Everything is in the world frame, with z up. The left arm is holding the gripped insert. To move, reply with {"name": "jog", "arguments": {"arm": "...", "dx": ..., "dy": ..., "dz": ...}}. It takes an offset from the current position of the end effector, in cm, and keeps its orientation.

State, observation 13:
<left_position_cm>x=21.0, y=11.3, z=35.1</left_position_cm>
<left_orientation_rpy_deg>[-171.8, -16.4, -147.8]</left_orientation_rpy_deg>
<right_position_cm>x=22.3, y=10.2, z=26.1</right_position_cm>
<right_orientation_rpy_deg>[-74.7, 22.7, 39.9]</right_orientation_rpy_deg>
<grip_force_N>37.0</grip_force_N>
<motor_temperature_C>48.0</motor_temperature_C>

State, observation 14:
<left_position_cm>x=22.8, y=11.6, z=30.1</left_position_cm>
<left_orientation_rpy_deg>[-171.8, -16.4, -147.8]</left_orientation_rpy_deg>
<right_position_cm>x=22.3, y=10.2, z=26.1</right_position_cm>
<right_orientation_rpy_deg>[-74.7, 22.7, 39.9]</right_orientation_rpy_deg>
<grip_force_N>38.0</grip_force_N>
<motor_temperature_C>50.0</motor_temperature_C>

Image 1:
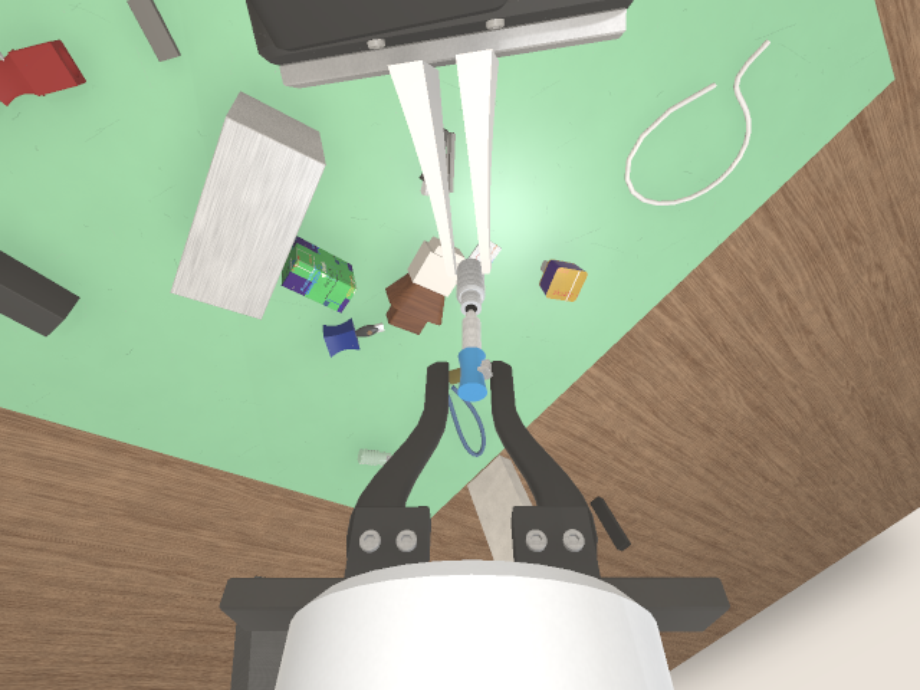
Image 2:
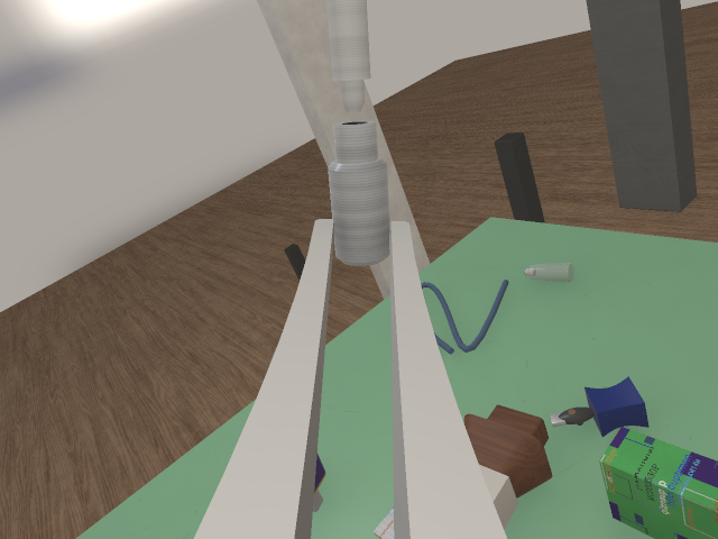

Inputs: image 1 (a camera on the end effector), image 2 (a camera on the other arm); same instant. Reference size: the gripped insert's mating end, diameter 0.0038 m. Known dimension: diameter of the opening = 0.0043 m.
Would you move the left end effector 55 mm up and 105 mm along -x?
{"name": "jog", "arguments": {"arm": "left", "dx": -10.5, "dy": 0.0, "dz": 5.5}}

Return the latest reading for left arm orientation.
[-171.8, -16.4, -147.8]
